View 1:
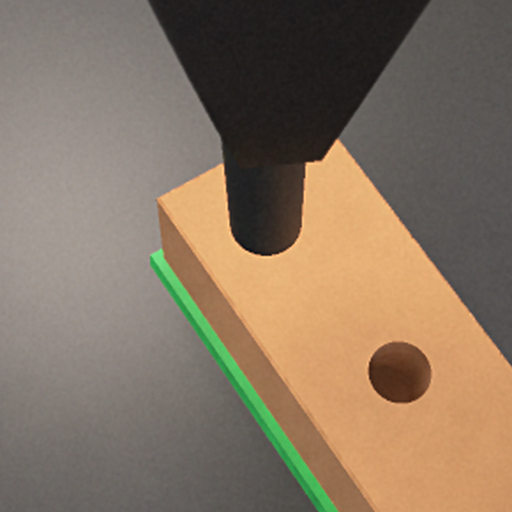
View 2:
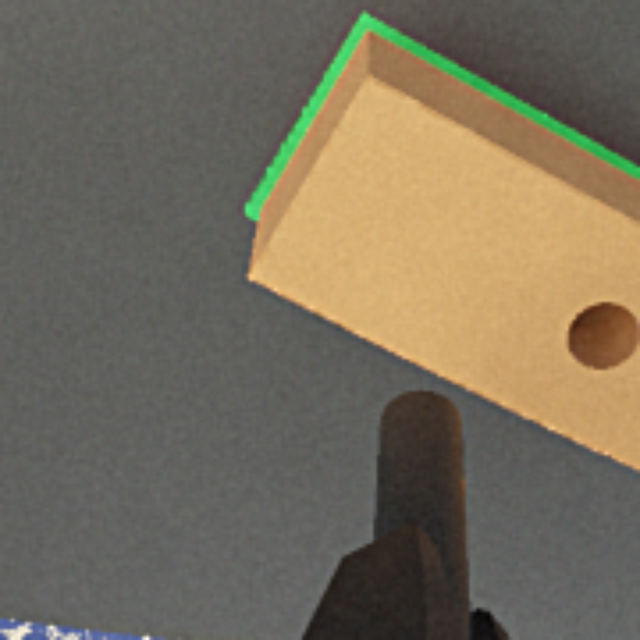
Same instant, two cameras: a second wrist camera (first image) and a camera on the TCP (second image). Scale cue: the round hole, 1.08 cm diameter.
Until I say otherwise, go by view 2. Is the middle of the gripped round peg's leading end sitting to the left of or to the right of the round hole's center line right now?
left
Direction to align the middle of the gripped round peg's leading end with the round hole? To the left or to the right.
right
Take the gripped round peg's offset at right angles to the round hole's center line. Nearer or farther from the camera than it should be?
nearer
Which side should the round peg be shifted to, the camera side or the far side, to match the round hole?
The far side, 8.4 mm.
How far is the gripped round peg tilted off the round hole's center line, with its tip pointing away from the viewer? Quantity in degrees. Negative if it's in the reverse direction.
-1
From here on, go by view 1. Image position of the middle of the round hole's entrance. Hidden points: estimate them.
x=400, y=372
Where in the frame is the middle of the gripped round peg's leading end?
x=265, y=222
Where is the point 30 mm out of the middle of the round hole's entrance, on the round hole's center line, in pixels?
x=438, y=312
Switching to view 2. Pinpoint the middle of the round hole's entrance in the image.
x=603, y=336
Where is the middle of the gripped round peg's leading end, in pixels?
x=421, y=425
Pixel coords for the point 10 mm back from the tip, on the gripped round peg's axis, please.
x=420, y=470
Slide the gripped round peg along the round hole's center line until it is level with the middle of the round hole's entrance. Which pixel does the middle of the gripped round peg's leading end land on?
x=412, y=327
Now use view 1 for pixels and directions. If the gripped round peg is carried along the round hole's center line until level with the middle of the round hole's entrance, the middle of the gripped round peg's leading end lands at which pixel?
x=257, y=291
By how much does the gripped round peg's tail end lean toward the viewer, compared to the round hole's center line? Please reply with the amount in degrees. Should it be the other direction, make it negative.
2
